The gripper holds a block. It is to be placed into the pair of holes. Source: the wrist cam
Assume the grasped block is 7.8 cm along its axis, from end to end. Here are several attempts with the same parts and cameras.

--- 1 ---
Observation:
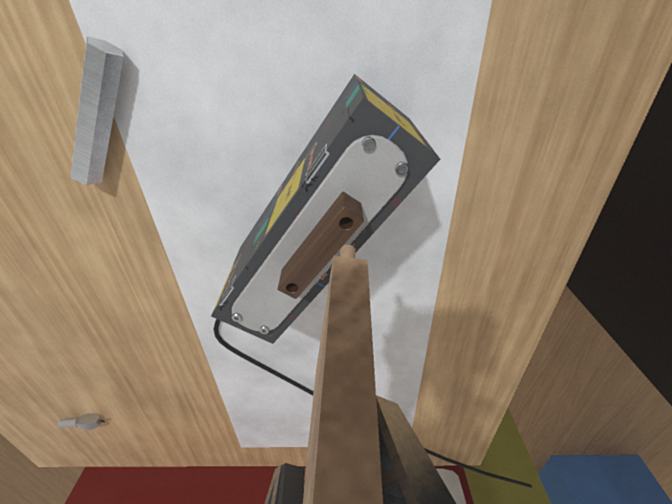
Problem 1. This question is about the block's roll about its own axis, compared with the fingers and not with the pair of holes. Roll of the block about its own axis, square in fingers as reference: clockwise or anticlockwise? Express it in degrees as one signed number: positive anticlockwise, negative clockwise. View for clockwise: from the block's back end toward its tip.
28.1
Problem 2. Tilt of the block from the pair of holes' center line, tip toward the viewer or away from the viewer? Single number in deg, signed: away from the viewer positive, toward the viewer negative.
0.1
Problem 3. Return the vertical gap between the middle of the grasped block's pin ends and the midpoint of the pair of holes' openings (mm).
21.7

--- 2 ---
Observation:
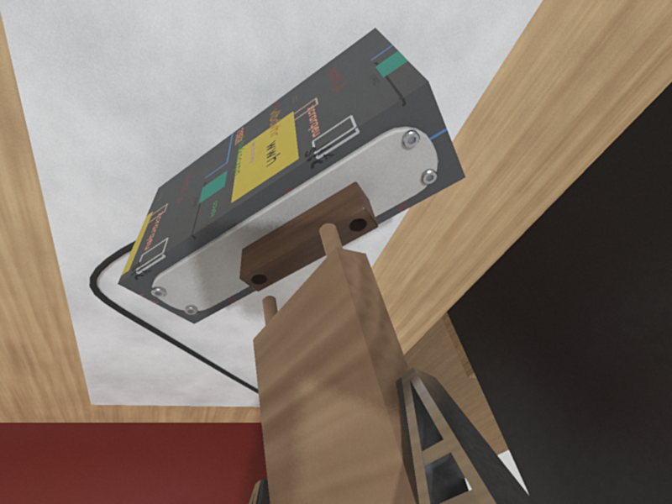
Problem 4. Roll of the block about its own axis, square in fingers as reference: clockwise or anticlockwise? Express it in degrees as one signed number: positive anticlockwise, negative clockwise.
5.4
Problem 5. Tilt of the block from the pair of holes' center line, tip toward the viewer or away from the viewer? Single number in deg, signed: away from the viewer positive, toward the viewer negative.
-9.2
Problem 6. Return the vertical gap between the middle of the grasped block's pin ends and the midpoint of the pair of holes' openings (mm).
4.3

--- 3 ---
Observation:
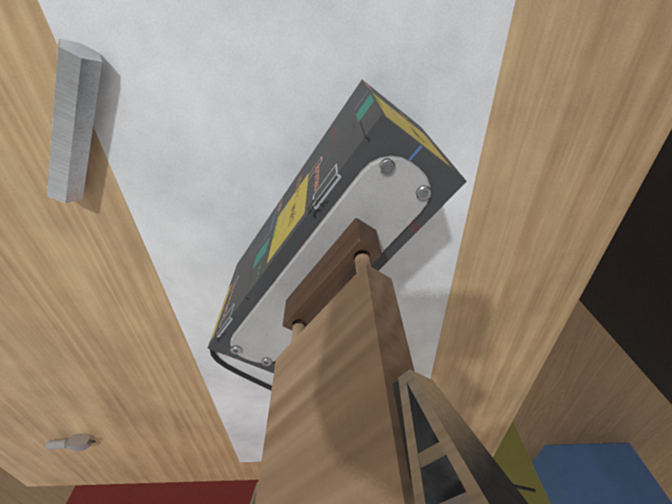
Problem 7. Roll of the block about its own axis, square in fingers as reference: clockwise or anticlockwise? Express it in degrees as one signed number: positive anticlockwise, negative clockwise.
0.0
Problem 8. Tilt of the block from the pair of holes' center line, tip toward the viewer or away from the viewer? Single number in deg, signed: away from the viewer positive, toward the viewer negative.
0.0
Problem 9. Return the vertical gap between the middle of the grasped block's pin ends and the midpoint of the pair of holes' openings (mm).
1.1

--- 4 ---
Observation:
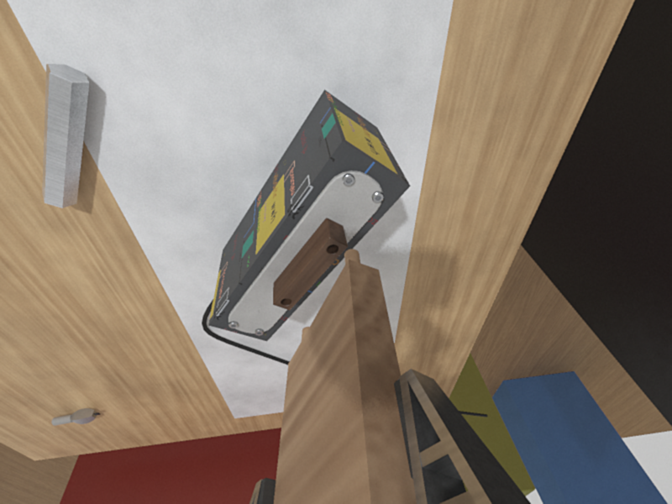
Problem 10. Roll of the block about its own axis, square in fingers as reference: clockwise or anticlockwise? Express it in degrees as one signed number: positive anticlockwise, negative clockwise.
11.7
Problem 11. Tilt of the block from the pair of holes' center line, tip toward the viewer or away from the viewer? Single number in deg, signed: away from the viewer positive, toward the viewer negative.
6.6
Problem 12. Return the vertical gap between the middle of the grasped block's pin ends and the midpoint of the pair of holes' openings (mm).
30.8

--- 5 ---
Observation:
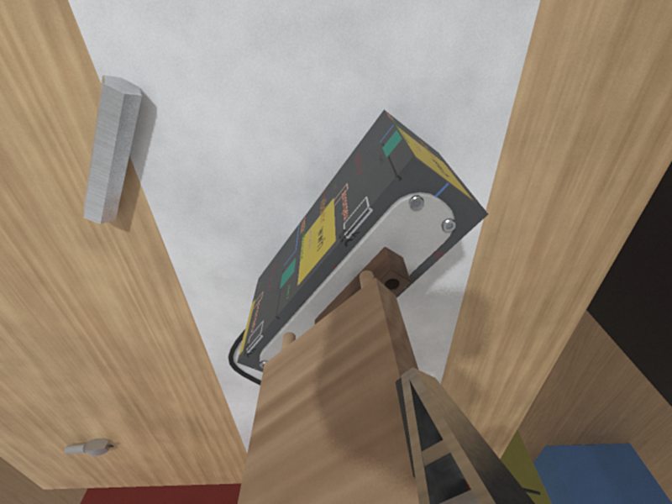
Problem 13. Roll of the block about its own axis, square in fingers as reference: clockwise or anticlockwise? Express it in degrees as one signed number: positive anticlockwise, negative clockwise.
-10.8
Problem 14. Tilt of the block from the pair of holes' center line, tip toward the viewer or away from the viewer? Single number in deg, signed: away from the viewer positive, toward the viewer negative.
5.8
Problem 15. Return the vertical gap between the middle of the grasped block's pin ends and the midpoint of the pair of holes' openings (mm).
3.0

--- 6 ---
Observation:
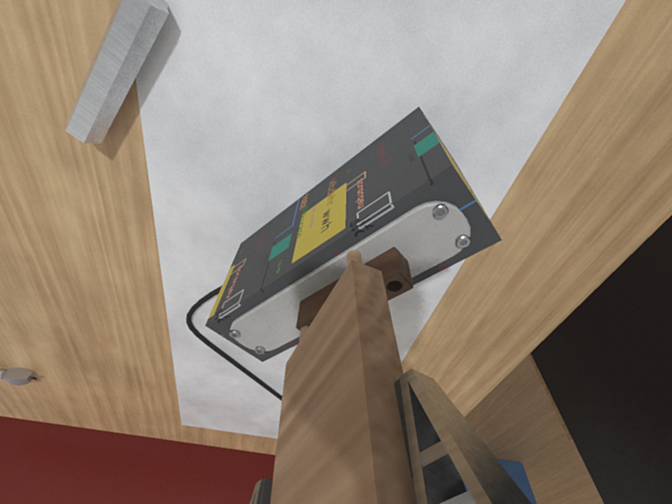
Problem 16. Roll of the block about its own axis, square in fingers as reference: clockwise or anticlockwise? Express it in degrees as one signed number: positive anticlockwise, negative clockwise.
9.6
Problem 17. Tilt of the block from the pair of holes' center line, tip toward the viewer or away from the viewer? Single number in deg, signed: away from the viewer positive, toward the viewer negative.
2.9
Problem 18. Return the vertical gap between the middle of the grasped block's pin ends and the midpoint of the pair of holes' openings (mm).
2.0

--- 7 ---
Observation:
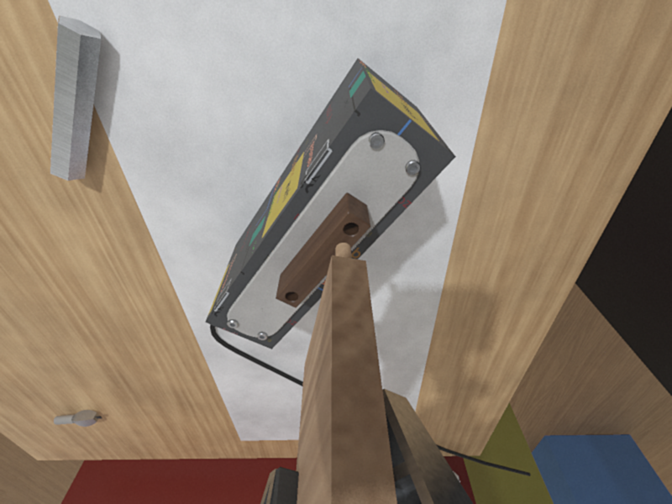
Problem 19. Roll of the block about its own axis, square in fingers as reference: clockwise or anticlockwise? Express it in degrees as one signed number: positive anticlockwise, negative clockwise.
23.8
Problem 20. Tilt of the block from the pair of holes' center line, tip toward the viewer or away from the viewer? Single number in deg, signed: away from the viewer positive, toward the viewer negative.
0.0
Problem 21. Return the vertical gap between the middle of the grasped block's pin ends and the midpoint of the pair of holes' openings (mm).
10.3

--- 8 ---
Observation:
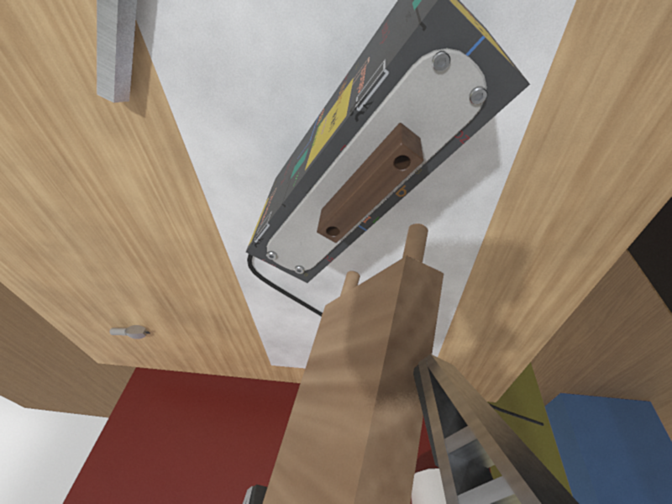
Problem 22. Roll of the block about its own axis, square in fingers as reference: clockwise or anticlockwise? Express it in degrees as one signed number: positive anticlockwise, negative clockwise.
9.9
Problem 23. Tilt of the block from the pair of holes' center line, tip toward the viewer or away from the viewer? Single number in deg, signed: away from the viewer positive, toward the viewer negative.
-14.8
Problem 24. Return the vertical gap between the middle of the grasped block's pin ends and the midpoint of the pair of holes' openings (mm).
28.1
